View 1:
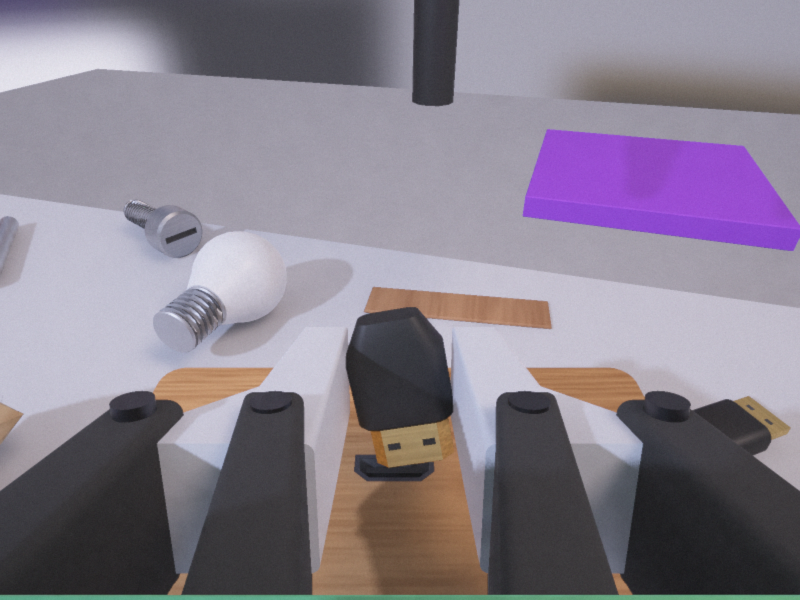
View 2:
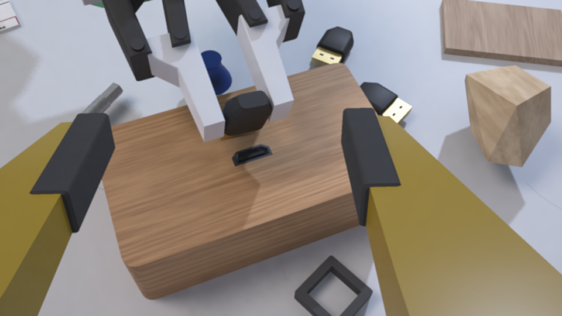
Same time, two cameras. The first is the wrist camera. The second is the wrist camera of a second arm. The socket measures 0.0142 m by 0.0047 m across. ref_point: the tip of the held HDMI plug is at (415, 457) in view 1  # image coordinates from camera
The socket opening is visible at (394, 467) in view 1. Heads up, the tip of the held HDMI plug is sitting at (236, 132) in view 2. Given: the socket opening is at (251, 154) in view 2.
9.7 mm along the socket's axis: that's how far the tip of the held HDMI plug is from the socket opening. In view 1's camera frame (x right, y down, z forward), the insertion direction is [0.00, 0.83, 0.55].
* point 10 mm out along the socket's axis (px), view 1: (393, 433)
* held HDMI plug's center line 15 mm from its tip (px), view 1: (401, 383)
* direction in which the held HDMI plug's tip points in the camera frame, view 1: [0.18, 0.94, 0.30]
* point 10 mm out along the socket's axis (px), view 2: (250, 139)
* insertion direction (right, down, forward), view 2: [-0.02, 0.55, 0.84]
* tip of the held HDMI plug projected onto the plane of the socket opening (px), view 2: (237, 146)
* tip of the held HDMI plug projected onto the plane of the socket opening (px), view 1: (415, 491)
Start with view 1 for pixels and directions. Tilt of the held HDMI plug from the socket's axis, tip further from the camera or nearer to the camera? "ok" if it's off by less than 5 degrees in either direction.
nearer
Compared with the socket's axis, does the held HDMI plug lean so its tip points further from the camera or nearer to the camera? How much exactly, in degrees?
nearer, 16 degrees
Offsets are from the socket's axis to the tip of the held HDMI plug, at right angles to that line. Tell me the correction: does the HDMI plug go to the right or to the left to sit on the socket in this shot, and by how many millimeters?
To the left, 4.1 millimeters
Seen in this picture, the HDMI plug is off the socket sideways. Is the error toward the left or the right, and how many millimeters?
Toward the right, 4.1 mm
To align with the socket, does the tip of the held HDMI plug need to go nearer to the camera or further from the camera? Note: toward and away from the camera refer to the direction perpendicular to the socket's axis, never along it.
further
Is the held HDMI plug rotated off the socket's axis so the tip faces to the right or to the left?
right
